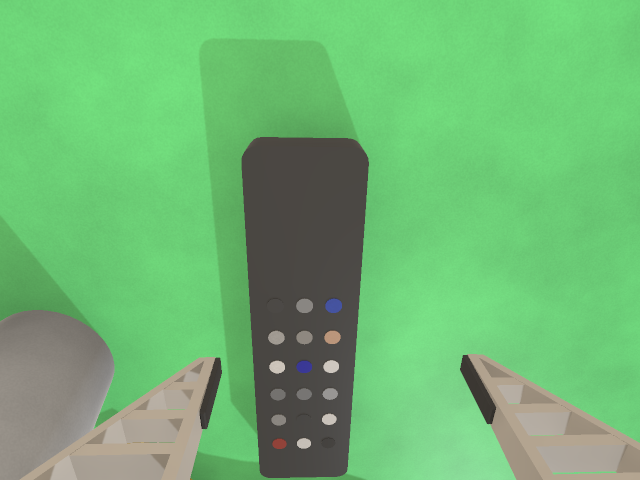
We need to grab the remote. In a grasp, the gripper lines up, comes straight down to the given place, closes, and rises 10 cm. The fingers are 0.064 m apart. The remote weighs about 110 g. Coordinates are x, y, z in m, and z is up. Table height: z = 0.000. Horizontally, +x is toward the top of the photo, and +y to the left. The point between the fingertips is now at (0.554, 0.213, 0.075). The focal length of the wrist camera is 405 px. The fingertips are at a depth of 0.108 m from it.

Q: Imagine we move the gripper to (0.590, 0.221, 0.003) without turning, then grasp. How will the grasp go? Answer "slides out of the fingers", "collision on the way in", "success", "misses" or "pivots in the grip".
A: success
